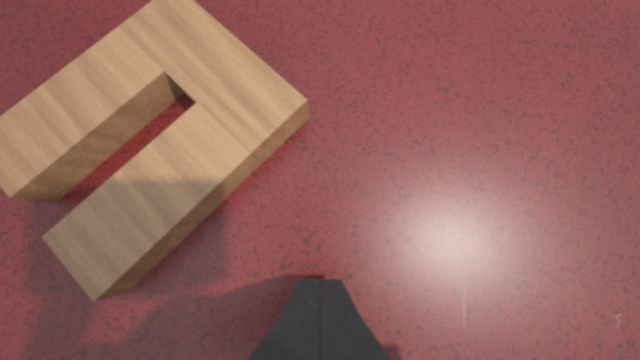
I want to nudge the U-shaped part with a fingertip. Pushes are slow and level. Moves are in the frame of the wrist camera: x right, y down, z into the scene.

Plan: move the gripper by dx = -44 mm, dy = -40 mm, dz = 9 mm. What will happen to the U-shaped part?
It slides along with almost no turn.

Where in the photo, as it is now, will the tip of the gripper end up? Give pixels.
[197, 166]

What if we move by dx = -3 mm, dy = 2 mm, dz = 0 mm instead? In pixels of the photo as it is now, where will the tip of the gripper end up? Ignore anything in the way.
[309, 293]
